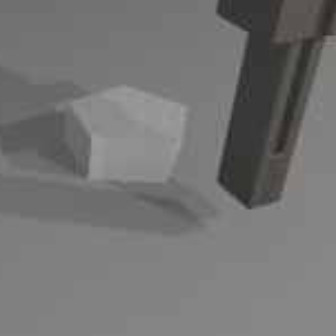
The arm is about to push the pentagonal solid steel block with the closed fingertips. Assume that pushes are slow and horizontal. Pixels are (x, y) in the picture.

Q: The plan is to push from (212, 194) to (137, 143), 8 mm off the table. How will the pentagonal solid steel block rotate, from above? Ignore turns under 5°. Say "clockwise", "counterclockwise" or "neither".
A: neither
